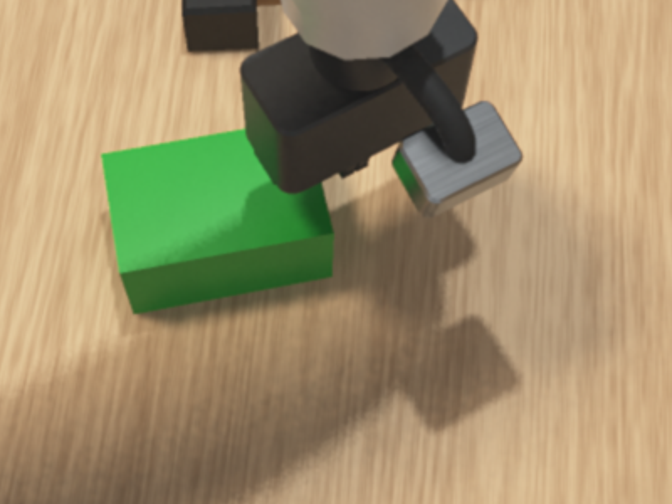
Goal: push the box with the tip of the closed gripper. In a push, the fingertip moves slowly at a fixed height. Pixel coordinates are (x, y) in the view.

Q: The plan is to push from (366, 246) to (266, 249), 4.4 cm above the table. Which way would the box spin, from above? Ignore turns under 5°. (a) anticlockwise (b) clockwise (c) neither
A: b
